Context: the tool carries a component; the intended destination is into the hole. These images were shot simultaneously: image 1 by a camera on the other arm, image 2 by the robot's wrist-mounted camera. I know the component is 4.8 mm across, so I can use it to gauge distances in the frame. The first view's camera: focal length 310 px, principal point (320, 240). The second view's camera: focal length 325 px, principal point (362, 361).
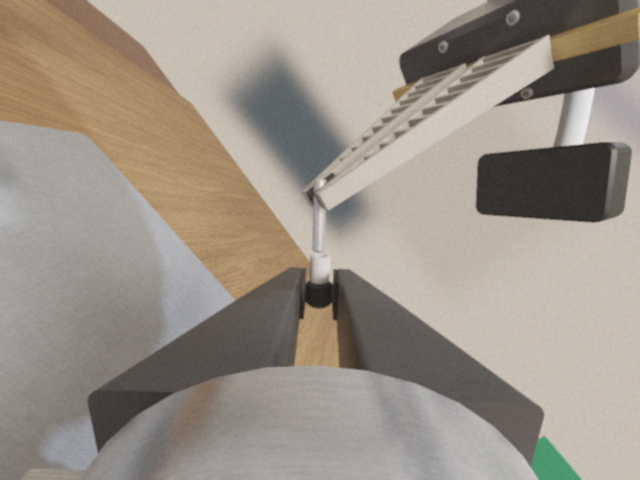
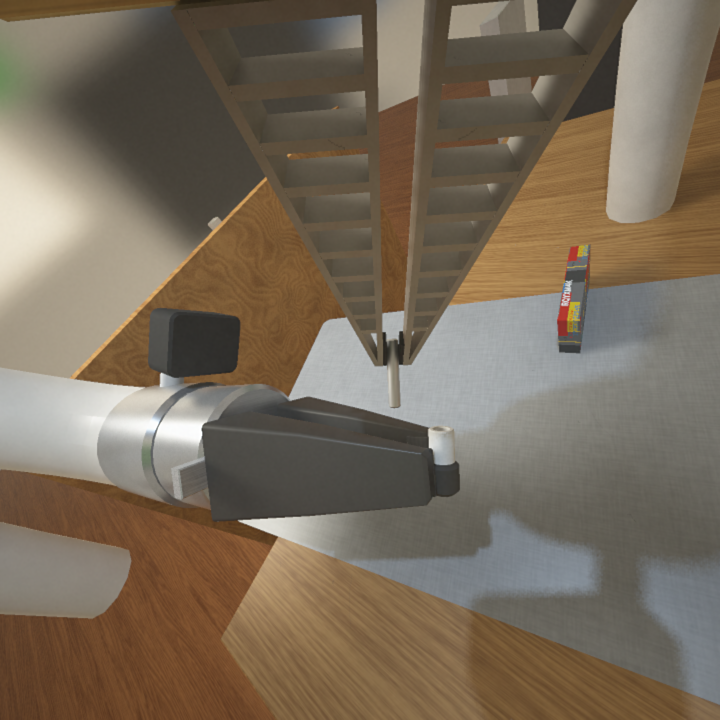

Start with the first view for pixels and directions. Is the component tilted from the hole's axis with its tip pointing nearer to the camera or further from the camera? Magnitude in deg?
0 deg

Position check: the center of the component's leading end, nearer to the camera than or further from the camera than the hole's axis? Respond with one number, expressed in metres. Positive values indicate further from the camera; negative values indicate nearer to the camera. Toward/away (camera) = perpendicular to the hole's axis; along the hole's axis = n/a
-0.0192

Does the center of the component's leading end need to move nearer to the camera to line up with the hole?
No

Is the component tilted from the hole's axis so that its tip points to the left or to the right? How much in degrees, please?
0 deg

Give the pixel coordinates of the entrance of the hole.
(320, 255)

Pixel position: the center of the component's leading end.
(318, 251)

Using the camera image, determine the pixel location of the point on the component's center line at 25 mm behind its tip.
(320, 186)

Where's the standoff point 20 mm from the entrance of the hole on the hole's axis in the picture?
(321, 211)

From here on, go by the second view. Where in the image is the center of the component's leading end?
(394, 407)

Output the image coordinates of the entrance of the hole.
(441, 428)

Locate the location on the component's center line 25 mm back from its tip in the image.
(392, 345)

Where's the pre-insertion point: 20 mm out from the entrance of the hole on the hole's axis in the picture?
(439, 375)

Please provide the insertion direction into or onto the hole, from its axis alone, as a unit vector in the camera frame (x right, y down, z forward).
[0.05, 1.00, 0.07]

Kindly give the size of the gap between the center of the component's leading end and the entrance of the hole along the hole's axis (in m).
0.0066 m

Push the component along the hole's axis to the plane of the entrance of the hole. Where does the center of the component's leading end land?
(395, 423)

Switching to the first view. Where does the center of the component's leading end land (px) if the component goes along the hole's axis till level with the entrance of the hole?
(317, 267)
